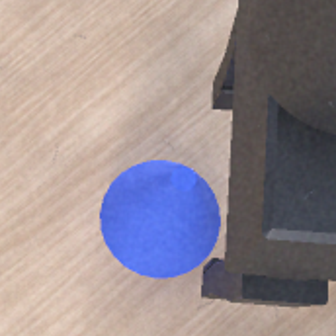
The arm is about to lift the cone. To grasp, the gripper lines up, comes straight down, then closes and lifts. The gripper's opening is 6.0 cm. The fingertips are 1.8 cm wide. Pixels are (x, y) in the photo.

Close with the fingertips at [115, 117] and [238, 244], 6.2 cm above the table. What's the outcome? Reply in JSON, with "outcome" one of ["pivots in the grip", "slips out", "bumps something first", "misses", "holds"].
{"outcome": "holds"}
